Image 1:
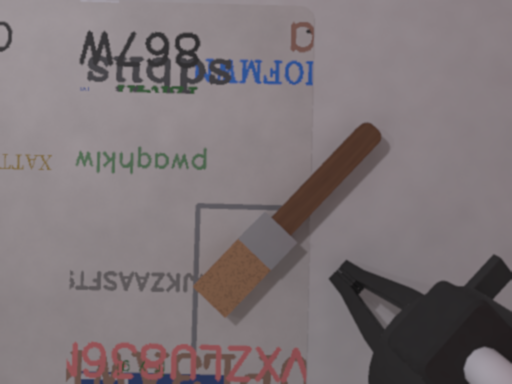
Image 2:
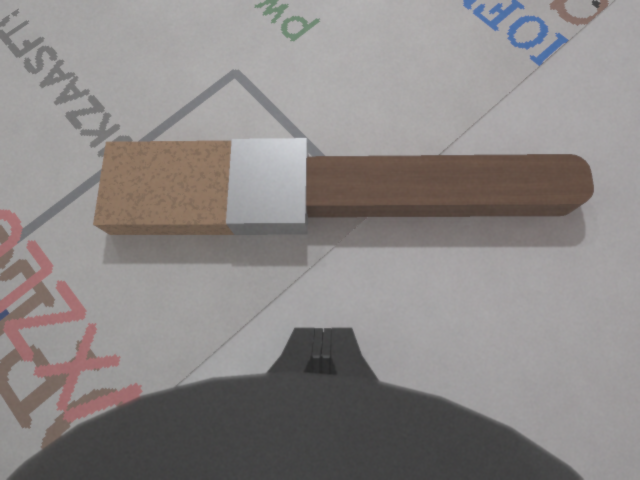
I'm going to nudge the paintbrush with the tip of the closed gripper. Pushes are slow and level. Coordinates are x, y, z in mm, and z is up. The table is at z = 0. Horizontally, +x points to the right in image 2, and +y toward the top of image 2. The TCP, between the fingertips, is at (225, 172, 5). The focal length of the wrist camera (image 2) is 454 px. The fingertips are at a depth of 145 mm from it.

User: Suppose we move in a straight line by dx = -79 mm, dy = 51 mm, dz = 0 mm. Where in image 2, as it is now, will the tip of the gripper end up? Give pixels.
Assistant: (101, 198)

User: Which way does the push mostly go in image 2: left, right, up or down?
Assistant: left

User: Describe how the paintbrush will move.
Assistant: It slides, and turns clockwise by about 10° (seen from above).

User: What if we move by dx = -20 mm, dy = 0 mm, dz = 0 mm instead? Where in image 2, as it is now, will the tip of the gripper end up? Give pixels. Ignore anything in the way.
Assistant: (261, 343)

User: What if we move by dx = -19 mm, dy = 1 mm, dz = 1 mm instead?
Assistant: (262, 340)

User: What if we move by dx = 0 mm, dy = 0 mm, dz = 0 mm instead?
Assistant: (323, 343)
